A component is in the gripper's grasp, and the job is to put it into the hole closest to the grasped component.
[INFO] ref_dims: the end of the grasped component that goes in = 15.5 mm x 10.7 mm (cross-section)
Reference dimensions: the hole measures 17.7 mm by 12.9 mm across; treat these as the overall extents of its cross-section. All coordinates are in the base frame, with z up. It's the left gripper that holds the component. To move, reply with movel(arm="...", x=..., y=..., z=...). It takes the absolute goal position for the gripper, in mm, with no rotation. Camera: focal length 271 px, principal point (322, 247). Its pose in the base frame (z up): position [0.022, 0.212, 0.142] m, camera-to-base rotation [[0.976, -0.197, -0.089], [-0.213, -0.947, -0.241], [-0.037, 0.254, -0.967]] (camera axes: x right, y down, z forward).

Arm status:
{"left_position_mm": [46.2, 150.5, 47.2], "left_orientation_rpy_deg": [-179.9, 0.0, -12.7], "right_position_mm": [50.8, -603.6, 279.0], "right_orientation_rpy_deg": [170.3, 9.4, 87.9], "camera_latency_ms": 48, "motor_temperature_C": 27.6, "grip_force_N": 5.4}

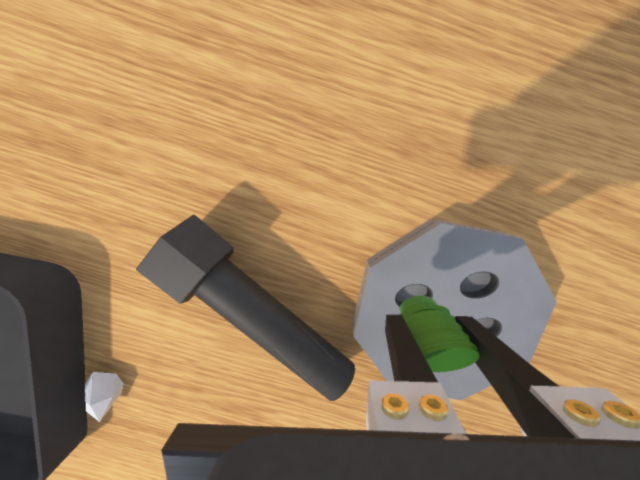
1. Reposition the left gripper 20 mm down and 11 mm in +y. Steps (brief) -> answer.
Now at [46.2, 150.5, 47.2]
Move by [0.0, 11.0, -20.0]
x: 46.2 + 0.0 = 46.2
y: 150.5 + 11.0 = 161.5
z: 47.2 - 20.0 = 27.2
=> movel(arm="left", x=46.2, y=161.5, z=27.2)
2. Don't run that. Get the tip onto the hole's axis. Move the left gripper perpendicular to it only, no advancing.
movel(arm="left", x=50.2, y=143.4, z=47.2)
